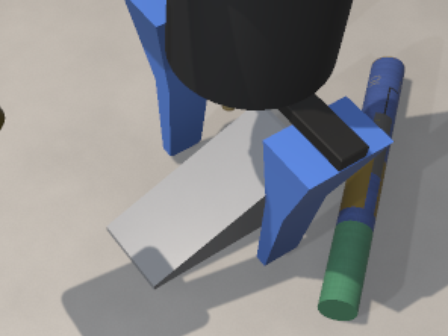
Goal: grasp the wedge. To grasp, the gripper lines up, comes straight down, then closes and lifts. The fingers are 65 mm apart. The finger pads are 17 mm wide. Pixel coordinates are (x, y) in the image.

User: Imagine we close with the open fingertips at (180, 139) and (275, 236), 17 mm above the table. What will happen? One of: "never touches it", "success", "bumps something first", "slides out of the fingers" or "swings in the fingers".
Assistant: success
